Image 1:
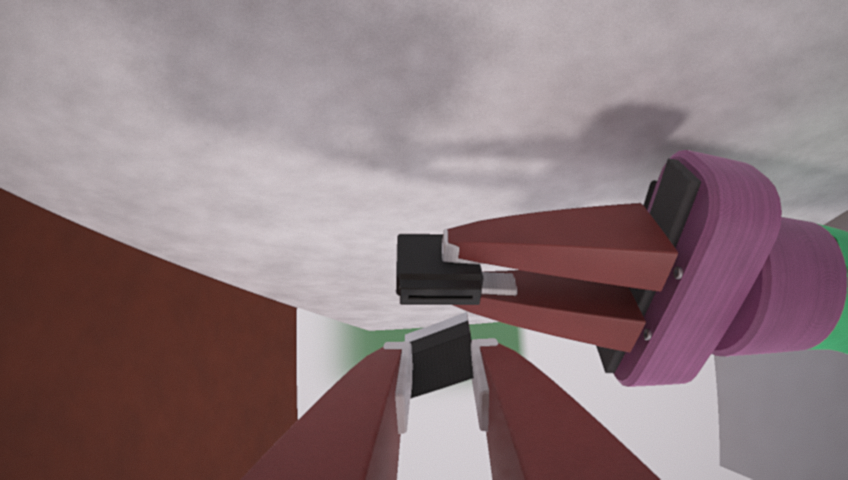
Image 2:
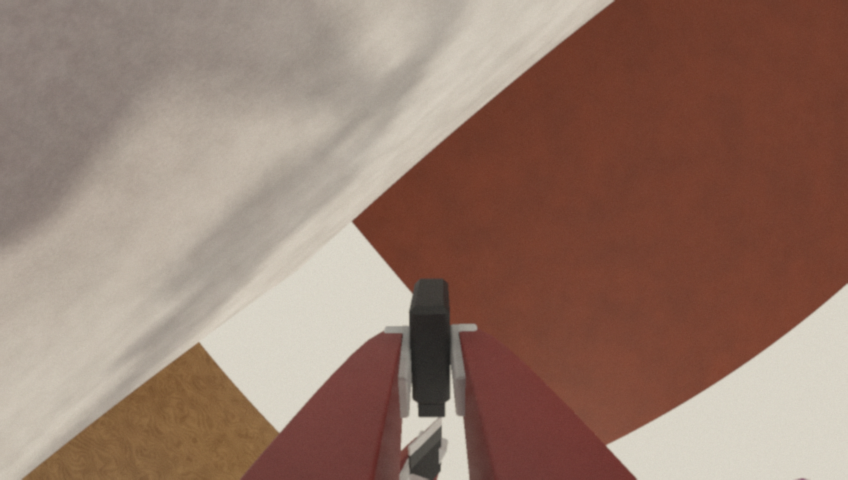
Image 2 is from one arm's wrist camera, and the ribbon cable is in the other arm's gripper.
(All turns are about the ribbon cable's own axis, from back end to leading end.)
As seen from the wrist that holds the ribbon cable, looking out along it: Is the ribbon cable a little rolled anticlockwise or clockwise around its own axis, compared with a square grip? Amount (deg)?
23° anticlockwise
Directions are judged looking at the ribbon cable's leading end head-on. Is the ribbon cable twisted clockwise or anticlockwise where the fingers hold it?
clockwise
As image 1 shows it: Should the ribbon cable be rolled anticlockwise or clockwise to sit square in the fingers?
clockwise
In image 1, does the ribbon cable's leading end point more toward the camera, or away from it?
away
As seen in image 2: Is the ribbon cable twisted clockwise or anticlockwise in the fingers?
clockwise
